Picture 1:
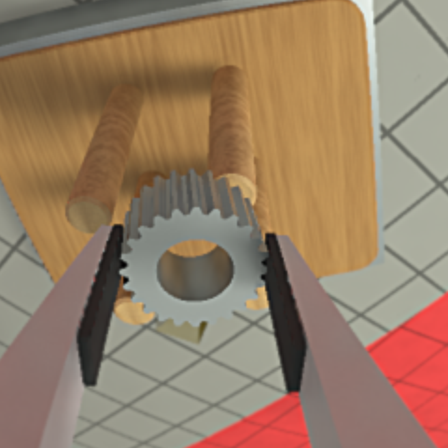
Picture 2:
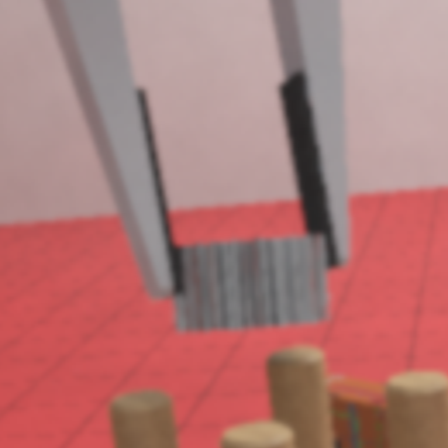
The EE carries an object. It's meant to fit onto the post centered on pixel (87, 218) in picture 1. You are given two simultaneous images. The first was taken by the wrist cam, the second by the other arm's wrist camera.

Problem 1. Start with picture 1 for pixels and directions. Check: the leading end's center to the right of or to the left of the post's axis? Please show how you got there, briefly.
Leading end at (190, 228), post at (87, 218)
Gap along the axis ≈ 7.6 mm
Pushed straight on, it lands at (191, 206)
Its miss has a component of 100.7 px to the right
Scale that way ≈ 4.31 px/mm
Offset = 100.7 / 4.31 = 23.4 mm
Answer: right
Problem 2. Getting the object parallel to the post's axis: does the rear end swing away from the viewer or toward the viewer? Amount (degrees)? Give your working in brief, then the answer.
Leading end at (190, 228)
10 mm back along its center line: (193, 255)
If it were straight, that would be at (188, 260)
The difference has a component of 6.0 px toward the viewer
At about 3.57 px/mm, that's 6.0 / 3.57 = 1.7 mm
Its rear end leans asin(1.7 / 10) = 10° that way, so its leading end points away from the viewer
Answer: 10 degrees away
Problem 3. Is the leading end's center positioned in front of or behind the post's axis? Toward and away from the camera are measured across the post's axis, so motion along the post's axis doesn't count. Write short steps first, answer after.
Picture 1: leading end at (190, 228), post at (87, 218)
Picture 2: leading end at (253, 325), post at (139, 397)
Let g be the gap along the axis, d the offset away from picture 1's camera, and s the offset to the right in picture 1
s ≈ 23.4 mm
In picture 1 it looks -4.7 mm out along the axis: 0.67 g + 0.73 d - 0.1 s = -4.7
In picture 2 it looks 10.3 mm out along the axis: 0.97 g - 0.26 d + 0.02 s = 10.3
Solving: g = 7.4 mm, d = -10.1 mm
Answer: in front
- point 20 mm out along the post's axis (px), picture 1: (69, 279)
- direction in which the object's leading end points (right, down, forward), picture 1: [-0.23, -0.34, 0.91]
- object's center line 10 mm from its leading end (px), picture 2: (248, 272)
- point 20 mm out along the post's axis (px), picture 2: (123, 286)
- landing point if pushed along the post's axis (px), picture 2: (257, 365)
